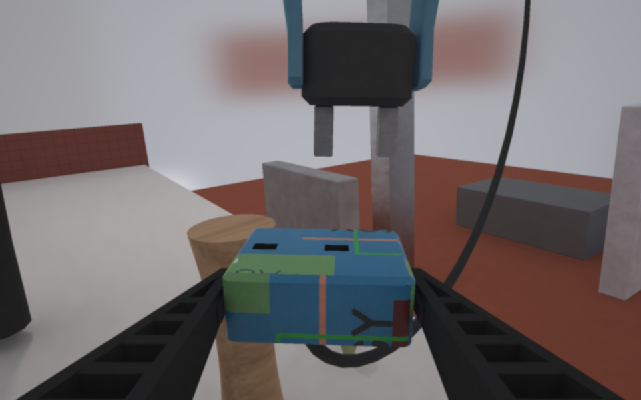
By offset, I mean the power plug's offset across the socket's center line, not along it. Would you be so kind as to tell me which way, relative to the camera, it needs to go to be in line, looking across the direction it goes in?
Toward the camera
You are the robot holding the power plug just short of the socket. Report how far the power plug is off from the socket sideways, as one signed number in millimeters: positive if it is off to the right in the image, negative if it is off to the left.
+17.4 mm
